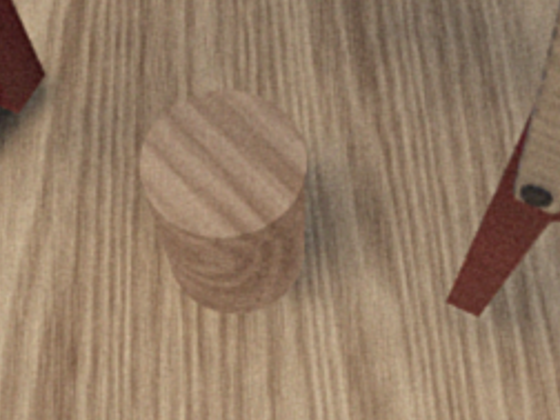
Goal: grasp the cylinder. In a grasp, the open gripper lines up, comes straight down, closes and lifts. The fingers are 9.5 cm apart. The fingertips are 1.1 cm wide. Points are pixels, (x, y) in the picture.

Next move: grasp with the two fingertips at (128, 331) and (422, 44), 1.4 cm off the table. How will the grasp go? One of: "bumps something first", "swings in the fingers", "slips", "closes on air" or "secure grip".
secure grip
